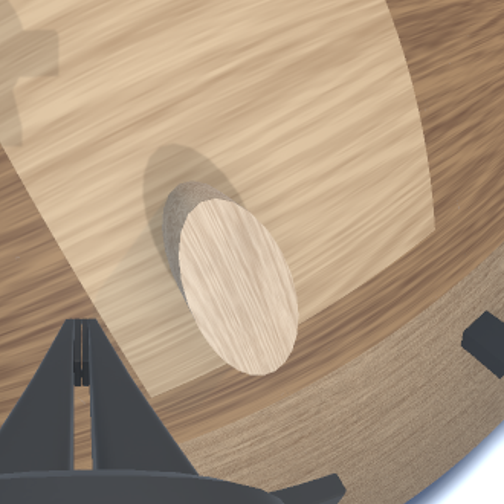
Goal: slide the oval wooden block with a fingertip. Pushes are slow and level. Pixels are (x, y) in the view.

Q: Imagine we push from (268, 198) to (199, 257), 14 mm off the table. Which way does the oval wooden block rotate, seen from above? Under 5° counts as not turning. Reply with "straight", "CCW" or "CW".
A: CCW
